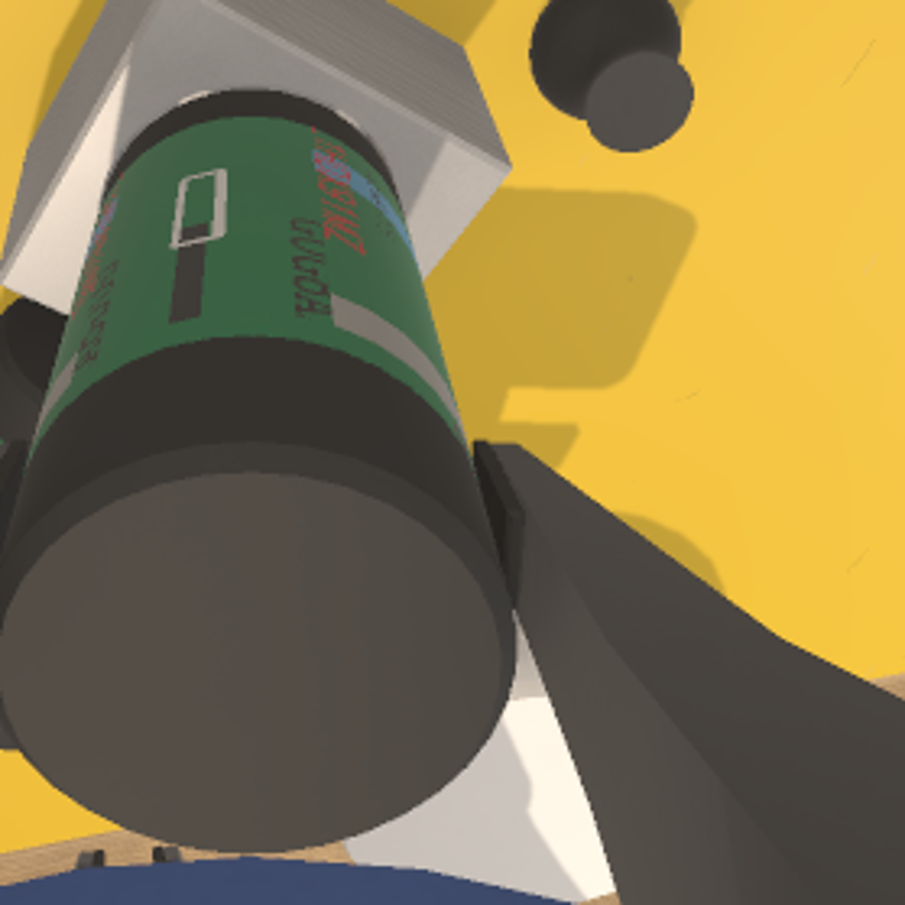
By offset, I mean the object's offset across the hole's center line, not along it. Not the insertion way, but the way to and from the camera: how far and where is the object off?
1.2 mm too close to the camera

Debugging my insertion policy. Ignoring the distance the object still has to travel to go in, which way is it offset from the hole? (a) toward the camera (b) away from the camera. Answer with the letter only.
a

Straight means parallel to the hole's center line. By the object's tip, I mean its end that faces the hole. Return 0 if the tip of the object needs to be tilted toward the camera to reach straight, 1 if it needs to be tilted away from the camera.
0

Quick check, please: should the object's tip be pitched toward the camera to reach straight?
Yes

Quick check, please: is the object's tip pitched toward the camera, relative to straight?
No
